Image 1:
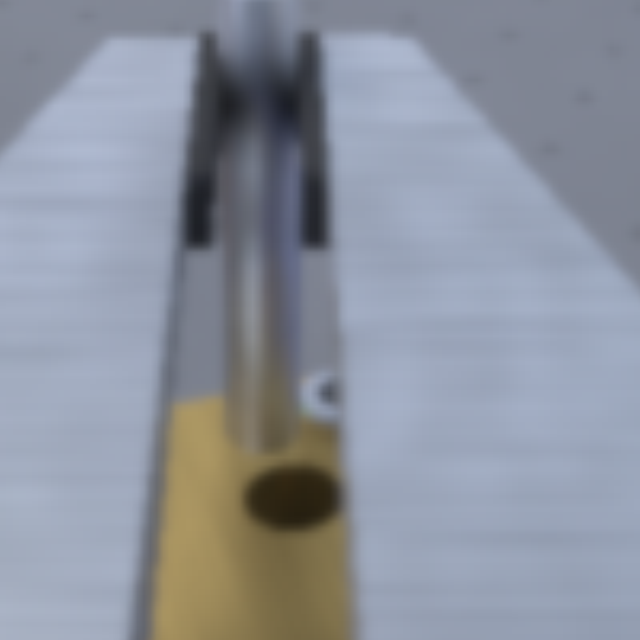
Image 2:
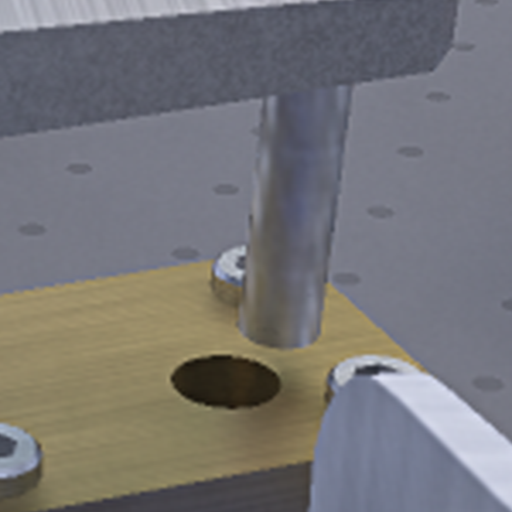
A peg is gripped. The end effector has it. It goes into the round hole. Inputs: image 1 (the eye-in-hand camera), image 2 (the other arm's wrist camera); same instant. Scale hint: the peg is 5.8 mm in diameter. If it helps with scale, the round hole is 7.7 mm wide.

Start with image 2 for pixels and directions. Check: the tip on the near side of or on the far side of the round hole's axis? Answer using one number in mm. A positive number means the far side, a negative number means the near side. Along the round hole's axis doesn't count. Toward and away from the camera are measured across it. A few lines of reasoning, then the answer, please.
Image 2: tip at [278, 328], round hole at [225, 381]
Image 1: tip at [262, 431], round hole at [294, 497]
Let g be the gap along the axis, d the offset away from image 2's camera, and s the offset to the right in image 2
s ≈ 3.4 mm
In image 2 it looks 4.0 mm out along the axis: 0.87 g + 0.49 d - 0.01 s = 4.0
In image 1 it looks -2.2 mm across the axis (right is positive): -0.97 d + 0.25 s = -2.2
Solving: g = 2.9 mm, d = 3.1 mm
Final answer: 3.1
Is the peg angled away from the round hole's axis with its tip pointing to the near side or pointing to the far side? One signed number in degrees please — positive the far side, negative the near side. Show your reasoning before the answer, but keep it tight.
If it were straight, the peg would be seen about 62° from end-on
It's seen about 60° from end-on
Its top leans 62 - 60 = 2° to the near side, so its tip points to the far side
Final answer: 2
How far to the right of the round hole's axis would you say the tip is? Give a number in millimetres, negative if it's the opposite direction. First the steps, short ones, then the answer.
Tip at [278, 328], round hole at [225, 381]
Gap along the axis ≈ 2.9 mm
Pushed straight in, it lands at [276, 363]
Its miss has a component of 48.9 px right
Scale that way ≈ 14.31 px/mm
Offset = 48.9 / 14.31 = 3.4 mm
Final answer: 3.4
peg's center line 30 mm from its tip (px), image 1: [259, 73]
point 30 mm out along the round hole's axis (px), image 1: [276, 141]
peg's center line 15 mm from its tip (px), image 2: [301, 140]
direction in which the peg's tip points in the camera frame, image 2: [0.02, 0.87, 0.50]
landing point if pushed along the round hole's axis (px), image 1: [264, 463]
